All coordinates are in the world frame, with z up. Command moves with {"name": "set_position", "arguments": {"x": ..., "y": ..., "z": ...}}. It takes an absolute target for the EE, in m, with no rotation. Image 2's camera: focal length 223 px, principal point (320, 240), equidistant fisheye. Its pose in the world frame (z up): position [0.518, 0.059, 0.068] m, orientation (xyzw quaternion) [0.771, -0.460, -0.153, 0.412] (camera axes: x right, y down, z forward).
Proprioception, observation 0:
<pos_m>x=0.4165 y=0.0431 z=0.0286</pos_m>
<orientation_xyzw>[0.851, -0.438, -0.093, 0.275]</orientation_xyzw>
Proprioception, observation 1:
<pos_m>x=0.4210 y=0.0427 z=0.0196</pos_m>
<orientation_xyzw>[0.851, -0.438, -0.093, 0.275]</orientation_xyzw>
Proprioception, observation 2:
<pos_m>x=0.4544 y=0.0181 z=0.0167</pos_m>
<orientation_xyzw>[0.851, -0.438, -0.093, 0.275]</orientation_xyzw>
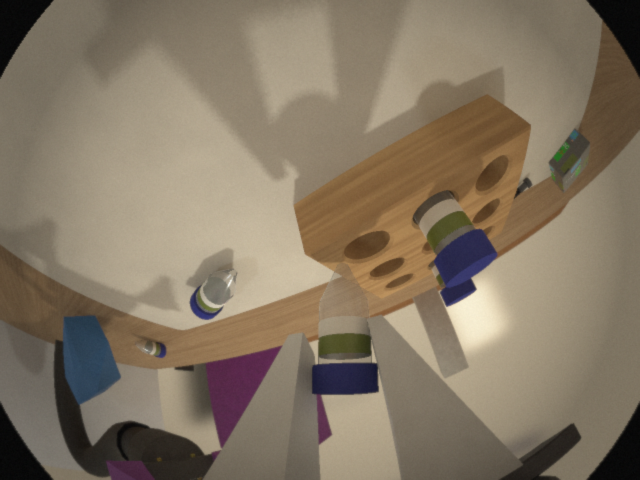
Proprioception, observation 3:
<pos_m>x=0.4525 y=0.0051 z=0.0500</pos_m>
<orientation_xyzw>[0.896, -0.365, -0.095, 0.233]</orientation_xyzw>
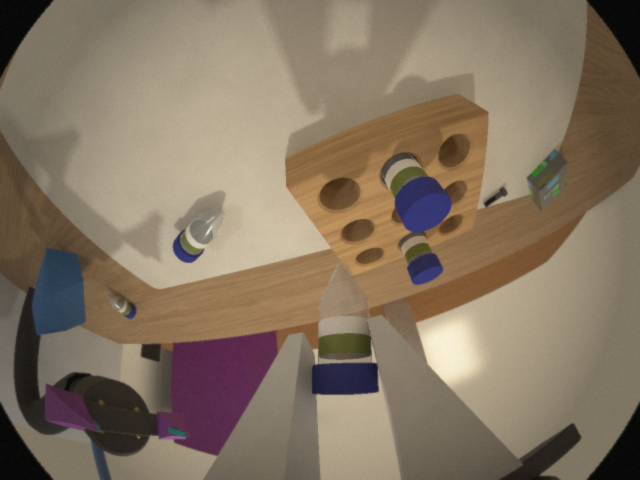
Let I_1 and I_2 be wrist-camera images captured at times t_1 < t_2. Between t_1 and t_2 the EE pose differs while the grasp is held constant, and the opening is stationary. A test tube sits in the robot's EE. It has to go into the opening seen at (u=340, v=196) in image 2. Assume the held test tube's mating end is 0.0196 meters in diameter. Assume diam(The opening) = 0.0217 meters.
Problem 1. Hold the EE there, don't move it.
{"name": "set_position", "arguments": {"x": 0.4525, "y": 0.0051, "z": 0.0500}}
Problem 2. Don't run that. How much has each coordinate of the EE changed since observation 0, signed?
x=0.0360 y=-0.0380 z=0.0214
